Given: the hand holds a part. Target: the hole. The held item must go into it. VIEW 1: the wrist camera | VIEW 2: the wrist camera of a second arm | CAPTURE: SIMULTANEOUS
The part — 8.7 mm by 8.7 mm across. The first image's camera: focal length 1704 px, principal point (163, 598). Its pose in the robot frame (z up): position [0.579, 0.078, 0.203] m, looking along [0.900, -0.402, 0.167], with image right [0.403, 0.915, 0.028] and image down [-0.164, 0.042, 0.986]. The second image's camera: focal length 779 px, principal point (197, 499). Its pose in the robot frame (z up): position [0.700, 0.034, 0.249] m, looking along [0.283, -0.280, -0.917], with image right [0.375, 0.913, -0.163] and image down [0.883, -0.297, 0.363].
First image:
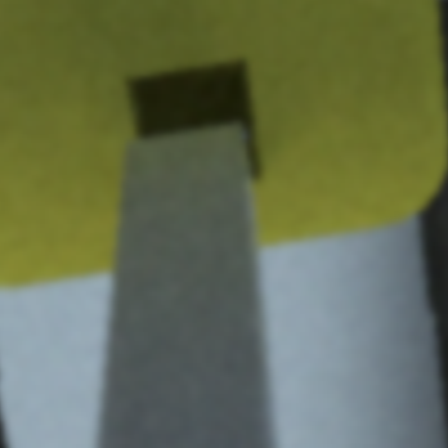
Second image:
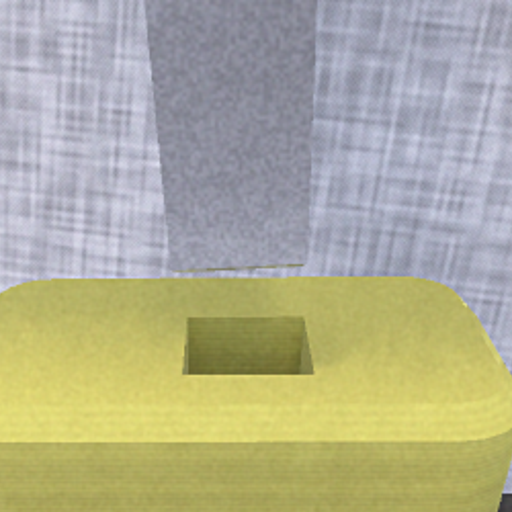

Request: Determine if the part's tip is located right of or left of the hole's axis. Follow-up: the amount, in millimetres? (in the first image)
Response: 0 mm

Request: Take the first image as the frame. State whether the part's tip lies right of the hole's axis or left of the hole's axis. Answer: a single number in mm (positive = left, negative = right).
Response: 0

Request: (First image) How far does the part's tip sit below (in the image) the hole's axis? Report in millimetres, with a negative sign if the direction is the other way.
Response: 2

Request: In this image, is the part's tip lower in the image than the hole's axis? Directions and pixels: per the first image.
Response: yes

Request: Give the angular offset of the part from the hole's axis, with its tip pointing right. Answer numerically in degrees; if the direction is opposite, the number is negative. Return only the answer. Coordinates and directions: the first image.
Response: 1

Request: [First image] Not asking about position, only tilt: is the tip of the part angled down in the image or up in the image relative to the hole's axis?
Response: up

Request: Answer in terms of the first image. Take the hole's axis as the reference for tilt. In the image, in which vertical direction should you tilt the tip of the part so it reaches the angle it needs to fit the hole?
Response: Down

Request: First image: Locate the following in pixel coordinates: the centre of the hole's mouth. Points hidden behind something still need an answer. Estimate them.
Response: (195, 130)

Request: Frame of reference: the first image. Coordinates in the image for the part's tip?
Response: (192, 186)

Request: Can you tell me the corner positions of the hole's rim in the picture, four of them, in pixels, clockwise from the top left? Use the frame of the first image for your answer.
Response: (125, 79), (246, 58), (263, 179), (146, 199)

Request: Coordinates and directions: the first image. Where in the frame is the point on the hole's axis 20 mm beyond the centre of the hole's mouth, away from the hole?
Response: (203, 186)

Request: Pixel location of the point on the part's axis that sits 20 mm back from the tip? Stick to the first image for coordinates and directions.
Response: (193, 293)

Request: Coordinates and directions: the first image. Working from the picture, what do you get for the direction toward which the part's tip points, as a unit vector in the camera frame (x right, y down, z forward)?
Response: [0.01, -0.55, 0.84]

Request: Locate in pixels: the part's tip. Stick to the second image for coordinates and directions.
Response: (237, 240)

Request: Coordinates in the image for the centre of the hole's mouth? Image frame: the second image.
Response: (246, 344)

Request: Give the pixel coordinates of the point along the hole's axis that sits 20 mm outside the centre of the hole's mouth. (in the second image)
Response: (252, 47)

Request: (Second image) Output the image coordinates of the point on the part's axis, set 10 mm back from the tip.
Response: (232, 80)

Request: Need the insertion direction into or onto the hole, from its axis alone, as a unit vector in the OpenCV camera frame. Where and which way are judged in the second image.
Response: [0.02, 0.79, 0.62]

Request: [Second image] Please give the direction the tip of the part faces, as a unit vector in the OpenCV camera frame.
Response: [0.07, 0.71, 0.71]

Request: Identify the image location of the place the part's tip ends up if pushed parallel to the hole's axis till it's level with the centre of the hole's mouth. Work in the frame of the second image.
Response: (236, 358)

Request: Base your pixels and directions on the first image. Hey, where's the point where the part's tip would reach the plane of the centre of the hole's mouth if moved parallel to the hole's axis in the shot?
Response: (189, 161)
